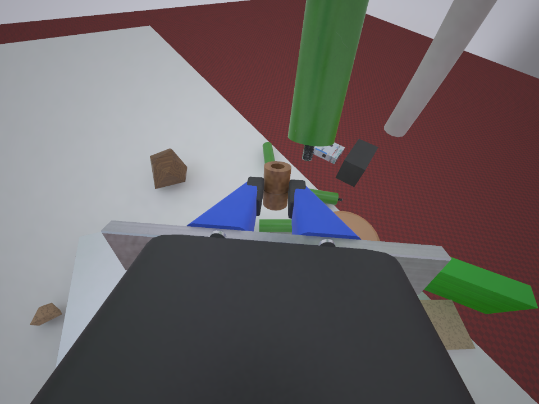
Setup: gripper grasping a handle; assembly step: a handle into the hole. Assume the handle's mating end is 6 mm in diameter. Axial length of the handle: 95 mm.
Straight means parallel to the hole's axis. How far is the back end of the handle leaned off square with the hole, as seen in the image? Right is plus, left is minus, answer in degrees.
2°

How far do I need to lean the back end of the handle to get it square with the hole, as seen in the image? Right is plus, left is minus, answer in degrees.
-2°

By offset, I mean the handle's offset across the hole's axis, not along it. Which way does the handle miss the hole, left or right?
right

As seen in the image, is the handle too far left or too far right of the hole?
Too far right

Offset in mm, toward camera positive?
-14.0 mm

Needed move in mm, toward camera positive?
14.0 mm

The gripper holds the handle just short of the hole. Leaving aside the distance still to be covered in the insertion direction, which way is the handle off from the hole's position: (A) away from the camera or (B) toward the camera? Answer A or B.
A
